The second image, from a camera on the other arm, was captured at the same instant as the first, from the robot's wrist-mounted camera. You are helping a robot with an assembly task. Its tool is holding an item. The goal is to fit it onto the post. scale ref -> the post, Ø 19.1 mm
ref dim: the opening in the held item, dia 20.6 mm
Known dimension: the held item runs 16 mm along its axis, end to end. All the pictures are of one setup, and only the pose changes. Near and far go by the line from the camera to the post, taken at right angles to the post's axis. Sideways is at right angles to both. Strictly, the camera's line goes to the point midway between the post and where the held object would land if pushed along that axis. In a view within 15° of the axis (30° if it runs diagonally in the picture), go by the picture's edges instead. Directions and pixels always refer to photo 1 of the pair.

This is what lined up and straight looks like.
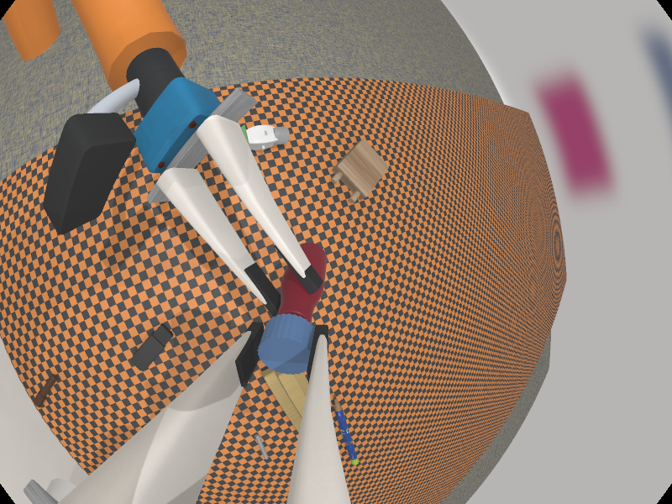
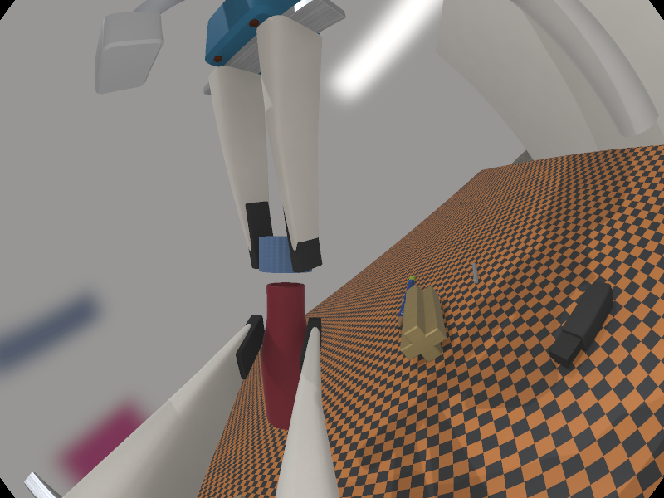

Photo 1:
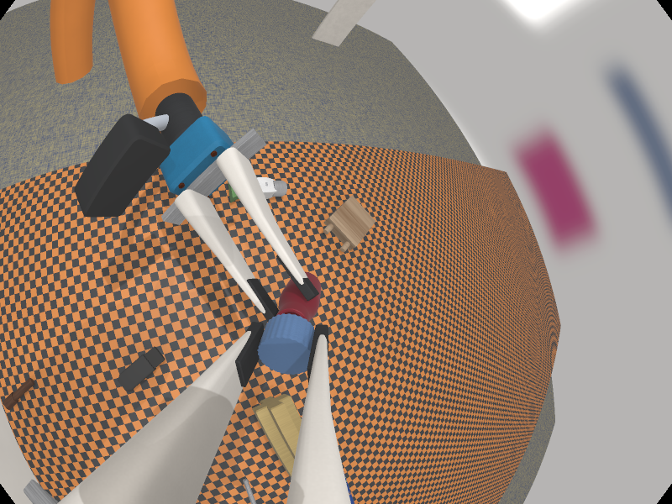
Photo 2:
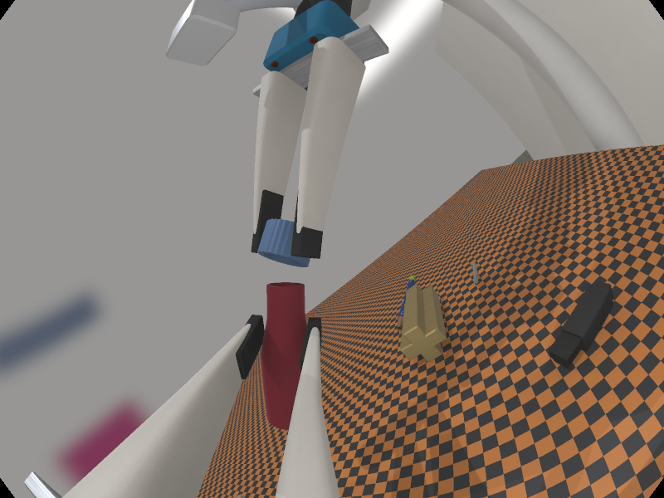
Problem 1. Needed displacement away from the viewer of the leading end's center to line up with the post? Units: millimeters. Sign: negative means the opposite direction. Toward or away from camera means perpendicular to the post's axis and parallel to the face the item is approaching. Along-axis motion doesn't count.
1.0
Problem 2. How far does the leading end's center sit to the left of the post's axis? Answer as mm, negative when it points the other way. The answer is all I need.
-1.5
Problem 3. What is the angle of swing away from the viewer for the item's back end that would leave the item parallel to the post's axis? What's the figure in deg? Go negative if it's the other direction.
-18
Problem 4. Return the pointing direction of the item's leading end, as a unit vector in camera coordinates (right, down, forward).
[0.02, -0.42, 0.91]
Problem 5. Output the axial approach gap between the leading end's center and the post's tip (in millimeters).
12.2 mm

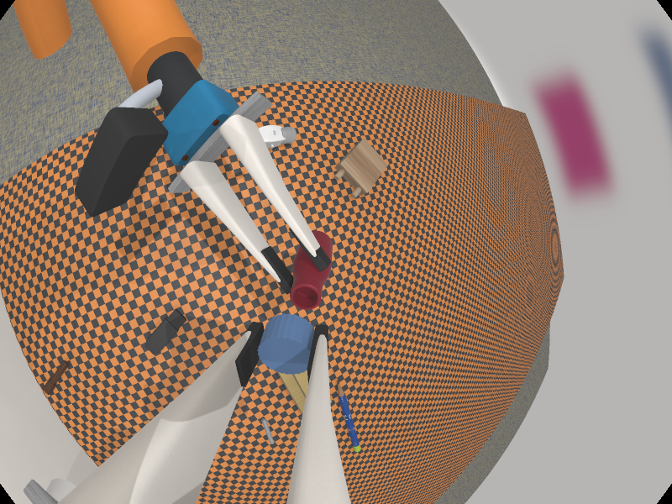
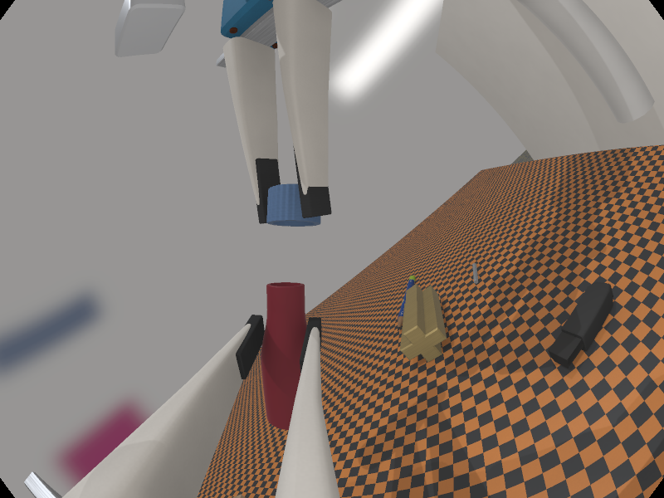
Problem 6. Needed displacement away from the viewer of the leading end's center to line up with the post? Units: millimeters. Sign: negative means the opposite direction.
-2.5
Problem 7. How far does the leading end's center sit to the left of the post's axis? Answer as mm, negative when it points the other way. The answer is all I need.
3.6
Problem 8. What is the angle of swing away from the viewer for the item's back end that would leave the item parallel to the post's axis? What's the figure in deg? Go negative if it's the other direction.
0
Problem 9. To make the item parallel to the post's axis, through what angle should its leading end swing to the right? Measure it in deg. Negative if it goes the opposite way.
0
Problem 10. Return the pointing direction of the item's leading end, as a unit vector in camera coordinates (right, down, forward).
[0.02, -0.42, 0.91]
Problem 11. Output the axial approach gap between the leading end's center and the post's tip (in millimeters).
29.9 mm

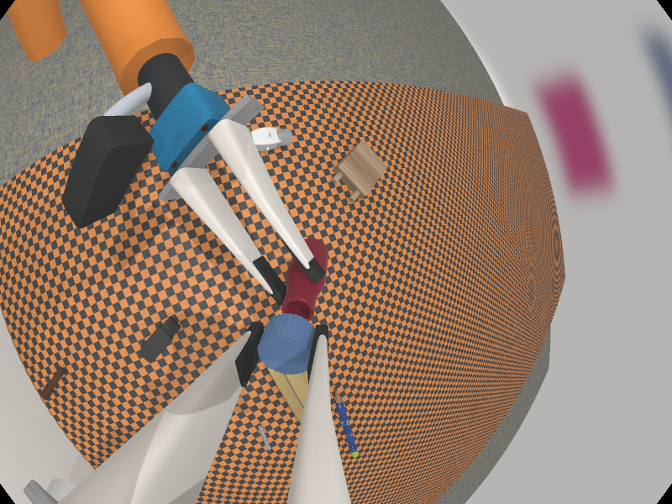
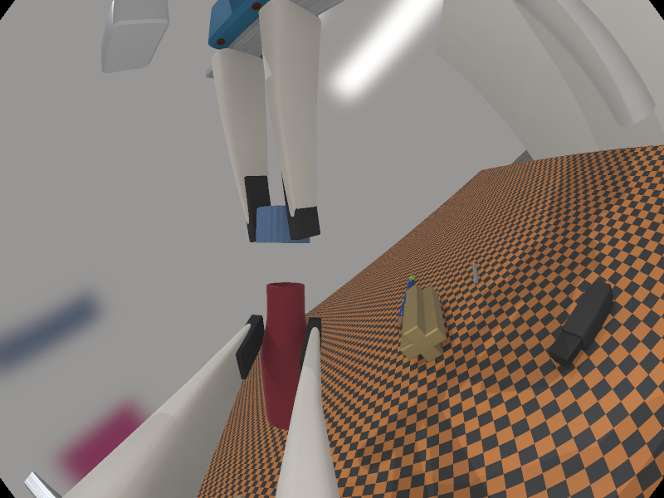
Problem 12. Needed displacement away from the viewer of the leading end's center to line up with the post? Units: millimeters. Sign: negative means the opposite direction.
1.8
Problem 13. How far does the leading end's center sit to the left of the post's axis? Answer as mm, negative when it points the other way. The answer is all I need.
0.7
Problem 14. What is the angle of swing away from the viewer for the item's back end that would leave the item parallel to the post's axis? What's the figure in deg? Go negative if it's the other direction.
1
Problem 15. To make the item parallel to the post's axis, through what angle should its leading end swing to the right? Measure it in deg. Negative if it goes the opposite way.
-2
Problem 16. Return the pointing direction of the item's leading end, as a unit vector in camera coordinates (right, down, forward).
[0.06, -0.40, 0.91]
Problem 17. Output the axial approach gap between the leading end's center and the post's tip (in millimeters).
20.4 mm
